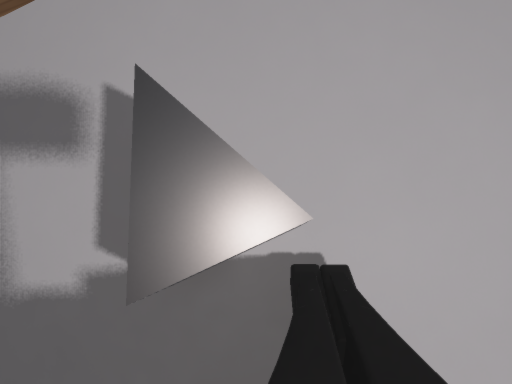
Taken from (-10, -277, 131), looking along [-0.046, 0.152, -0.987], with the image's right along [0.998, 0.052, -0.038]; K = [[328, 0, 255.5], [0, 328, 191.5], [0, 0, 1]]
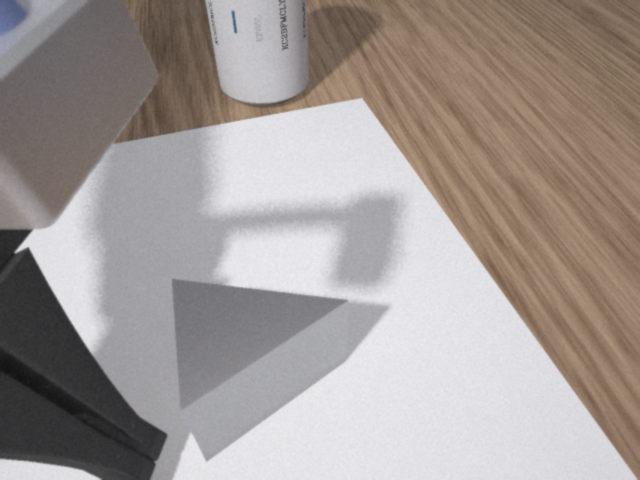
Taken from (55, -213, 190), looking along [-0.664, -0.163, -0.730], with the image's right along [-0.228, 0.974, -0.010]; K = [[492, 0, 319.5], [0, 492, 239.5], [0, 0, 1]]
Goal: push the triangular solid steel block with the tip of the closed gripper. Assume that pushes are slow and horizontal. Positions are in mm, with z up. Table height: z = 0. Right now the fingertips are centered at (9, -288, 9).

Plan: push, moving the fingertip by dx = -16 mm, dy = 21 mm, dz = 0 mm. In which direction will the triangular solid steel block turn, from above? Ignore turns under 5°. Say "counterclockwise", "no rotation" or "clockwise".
counterclockwise
